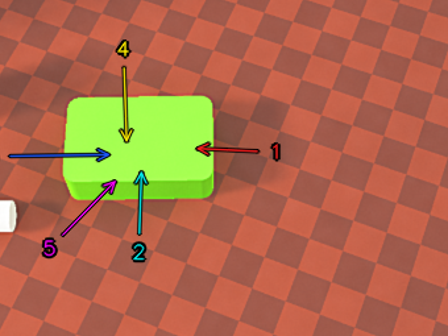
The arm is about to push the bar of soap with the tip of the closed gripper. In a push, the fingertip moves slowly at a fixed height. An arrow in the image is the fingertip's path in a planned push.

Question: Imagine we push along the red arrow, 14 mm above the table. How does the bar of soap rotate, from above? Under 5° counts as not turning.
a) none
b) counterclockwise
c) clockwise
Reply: a
